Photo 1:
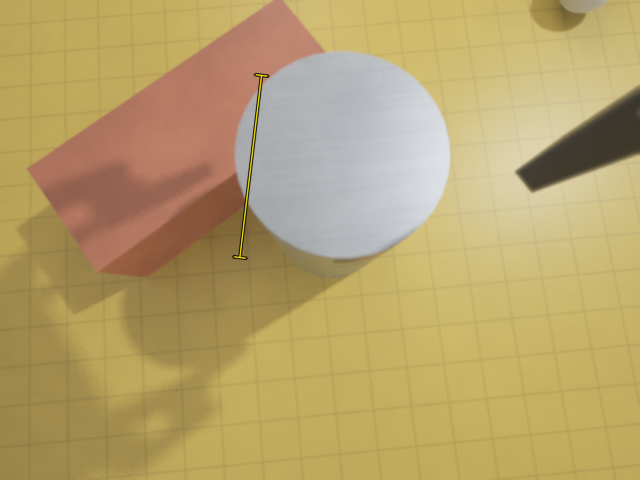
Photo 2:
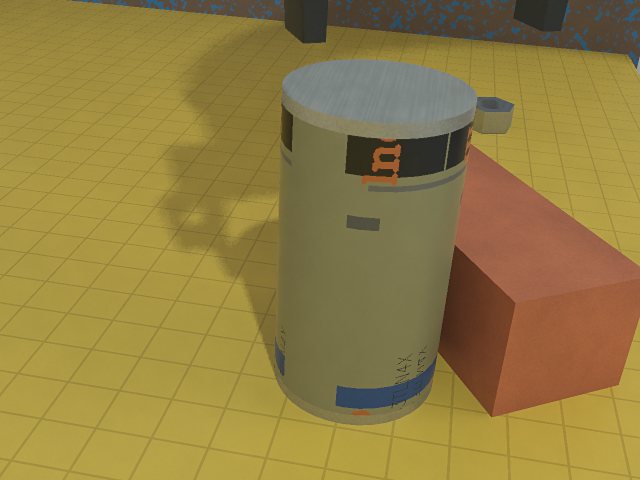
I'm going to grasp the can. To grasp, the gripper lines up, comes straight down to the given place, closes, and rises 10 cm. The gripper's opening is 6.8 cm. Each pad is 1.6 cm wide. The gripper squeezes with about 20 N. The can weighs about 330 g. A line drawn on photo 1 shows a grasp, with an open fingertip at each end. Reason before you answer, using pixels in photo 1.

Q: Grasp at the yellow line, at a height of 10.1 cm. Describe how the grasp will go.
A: Open fingertips: (239, 257) and (261, 75)
Way in: clear.
The fingers overlap it by 2.1 cm from their tips.
They meet a corner or a slope.
That's too steep for friction to hold.
Answer: It slips out as the fingers close.
